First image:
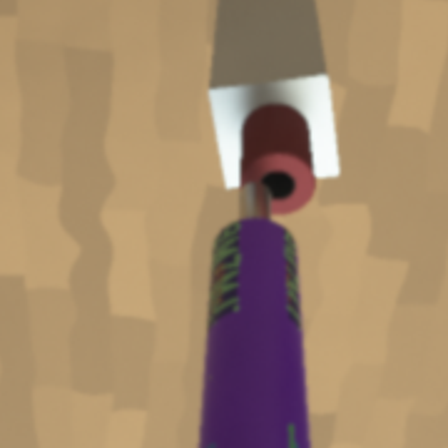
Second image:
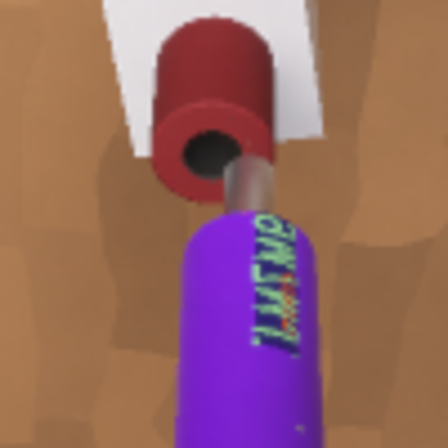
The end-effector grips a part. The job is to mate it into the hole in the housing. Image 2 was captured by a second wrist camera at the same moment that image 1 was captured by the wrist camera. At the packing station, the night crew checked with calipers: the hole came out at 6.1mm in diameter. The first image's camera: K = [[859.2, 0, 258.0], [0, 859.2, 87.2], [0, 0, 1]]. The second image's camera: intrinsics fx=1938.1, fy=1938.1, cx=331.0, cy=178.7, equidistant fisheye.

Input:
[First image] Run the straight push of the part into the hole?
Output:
Not yet. Move the part 4.0 mm right. Then guide it straight in.
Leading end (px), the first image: (254, 194)
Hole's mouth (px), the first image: (277, 185)
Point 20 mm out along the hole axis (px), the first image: (280, 259)
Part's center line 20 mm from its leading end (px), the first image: (254, 271)
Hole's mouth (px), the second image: (212, 155)
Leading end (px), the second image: (249, 174)
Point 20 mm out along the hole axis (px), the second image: (209, 272)
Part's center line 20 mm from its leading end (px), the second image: (249, 294)
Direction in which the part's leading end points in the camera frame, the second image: [-0.03, -0.59, 0.81]
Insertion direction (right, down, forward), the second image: [-0.03, -0.59, 0.81]
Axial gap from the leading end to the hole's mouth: 3.1 mm
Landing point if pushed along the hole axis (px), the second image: (249, 157)
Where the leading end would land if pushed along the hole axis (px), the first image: (254, 184)

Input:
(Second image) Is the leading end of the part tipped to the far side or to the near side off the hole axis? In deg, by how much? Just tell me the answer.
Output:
0°
